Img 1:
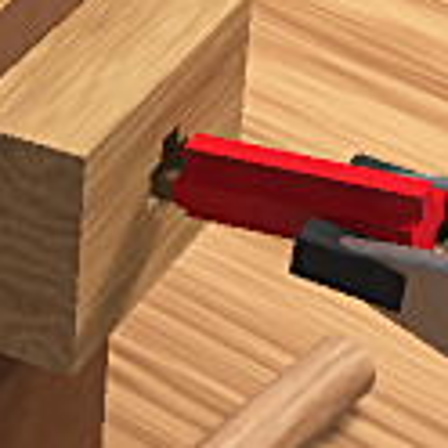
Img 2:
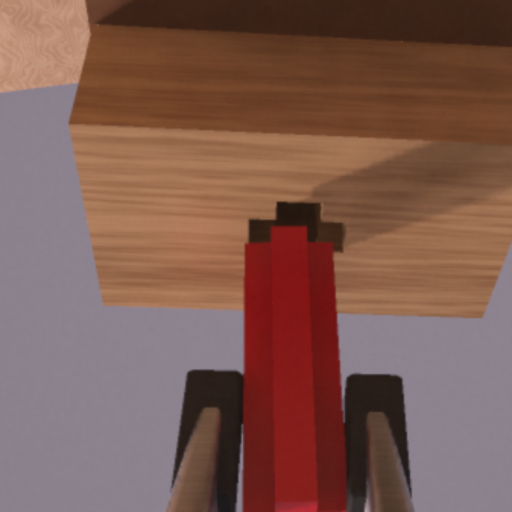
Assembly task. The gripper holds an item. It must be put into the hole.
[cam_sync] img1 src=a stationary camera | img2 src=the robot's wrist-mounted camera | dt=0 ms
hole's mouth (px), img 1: x=168, y=171
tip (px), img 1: x=191, y=174
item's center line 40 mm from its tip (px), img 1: x=395, y=218
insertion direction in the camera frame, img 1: [-0.87, -0.23, 0.44]
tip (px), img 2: x=288, y=252
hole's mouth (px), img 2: x=297, y=236
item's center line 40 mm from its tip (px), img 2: x=294, y=476
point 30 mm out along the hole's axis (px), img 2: x=297, y=382
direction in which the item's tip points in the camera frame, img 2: [-0.04, -0.84, 0.55]
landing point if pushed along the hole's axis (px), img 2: x=288, y=235
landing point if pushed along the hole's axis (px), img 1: x=171, y=168
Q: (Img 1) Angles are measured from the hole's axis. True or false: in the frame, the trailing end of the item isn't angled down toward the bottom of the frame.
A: True
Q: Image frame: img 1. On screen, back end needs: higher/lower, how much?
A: Lower, 4°
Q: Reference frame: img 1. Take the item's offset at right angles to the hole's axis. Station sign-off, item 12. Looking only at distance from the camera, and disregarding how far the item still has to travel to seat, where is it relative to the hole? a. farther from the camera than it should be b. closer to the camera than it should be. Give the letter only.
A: a
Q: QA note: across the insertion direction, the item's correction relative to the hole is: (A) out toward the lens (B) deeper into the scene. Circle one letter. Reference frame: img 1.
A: A
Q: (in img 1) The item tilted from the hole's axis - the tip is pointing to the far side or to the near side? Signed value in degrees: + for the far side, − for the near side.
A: 5
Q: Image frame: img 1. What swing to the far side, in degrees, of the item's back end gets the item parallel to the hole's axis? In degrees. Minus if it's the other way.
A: 5
